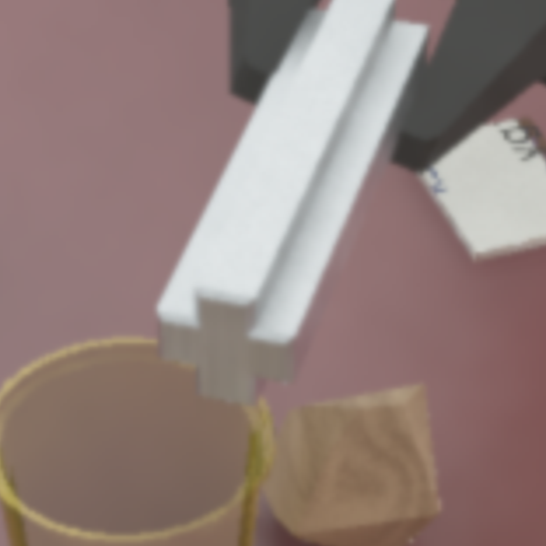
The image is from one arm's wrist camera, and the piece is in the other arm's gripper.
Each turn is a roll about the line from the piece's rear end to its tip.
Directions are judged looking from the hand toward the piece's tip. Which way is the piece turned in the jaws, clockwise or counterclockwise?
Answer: Clockwise
